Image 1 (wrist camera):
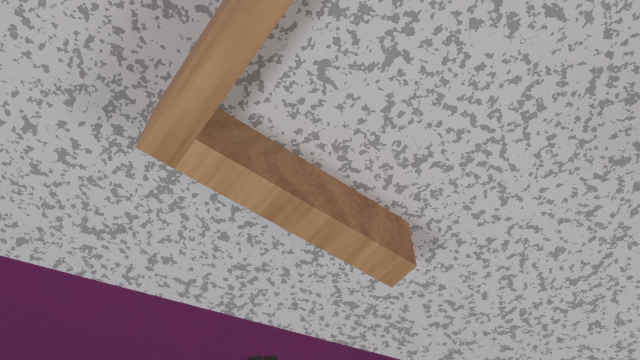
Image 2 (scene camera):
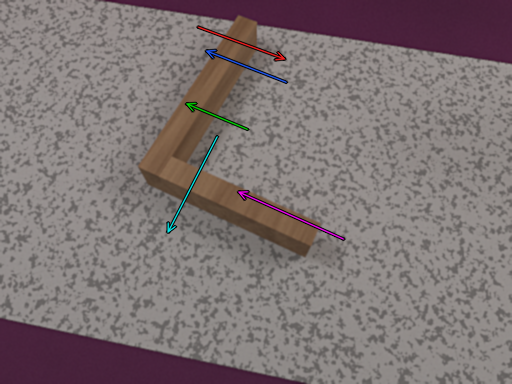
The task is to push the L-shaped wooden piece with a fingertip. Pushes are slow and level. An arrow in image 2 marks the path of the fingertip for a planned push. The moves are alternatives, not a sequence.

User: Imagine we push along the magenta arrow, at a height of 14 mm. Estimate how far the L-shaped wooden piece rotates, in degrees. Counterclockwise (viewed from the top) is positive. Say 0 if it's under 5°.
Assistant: 0

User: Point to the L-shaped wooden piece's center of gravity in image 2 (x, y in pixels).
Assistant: [218, 142]

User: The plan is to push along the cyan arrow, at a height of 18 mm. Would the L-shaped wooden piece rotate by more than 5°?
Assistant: No.
